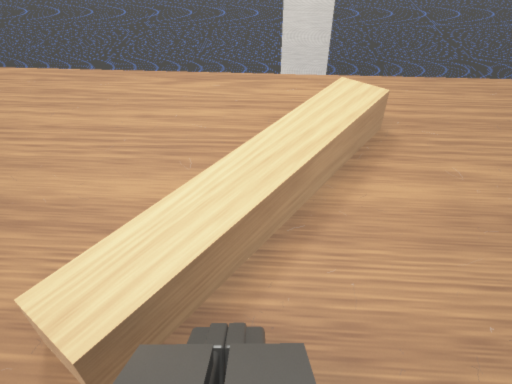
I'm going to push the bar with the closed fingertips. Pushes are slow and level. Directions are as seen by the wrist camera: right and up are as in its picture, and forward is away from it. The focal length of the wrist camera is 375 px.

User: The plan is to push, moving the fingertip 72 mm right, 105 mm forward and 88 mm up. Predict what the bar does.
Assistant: It slides along with almost no turn.

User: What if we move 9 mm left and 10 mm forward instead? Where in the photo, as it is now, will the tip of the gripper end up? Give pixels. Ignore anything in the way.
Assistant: (206, 332)

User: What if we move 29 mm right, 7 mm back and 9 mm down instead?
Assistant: (307, 376)
